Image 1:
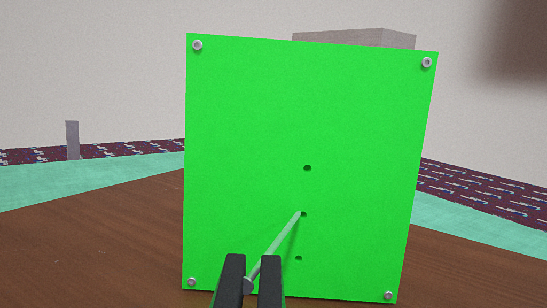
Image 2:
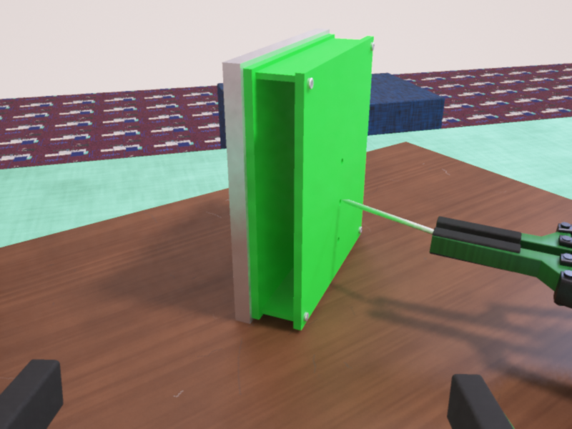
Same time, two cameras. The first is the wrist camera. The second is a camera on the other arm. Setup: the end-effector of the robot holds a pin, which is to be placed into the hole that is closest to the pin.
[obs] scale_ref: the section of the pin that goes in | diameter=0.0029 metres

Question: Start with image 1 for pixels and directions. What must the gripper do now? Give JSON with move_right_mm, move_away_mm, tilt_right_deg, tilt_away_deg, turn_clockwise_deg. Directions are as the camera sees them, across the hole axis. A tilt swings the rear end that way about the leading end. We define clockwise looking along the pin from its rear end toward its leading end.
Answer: {"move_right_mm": 1.0, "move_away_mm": 3.1, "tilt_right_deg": 18, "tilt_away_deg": 4, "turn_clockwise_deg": 0}

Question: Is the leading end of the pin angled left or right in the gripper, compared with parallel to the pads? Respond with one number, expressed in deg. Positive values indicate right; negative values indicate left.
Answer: 18.8
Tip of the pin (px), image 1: (300, 211)
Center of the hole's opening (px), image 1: (302, 215)
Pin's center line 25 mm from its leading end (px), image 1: (286, 229)
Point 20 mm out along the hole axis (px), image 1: (305, 231)
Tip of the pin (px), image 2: (341, 199)
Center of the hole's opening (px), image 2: (340, 202)
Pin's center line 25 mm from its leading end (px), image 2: (376, 212)
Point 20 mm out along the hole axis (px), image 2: (372, 207)
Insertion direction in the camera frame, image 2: [-0.92, -0.17, 0.34]
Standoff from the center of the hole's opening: 0.12 cm
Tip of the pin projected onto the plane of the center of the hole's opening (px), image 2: (339, 199)
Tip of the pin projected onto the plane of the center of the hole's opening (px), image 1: (300, 210)
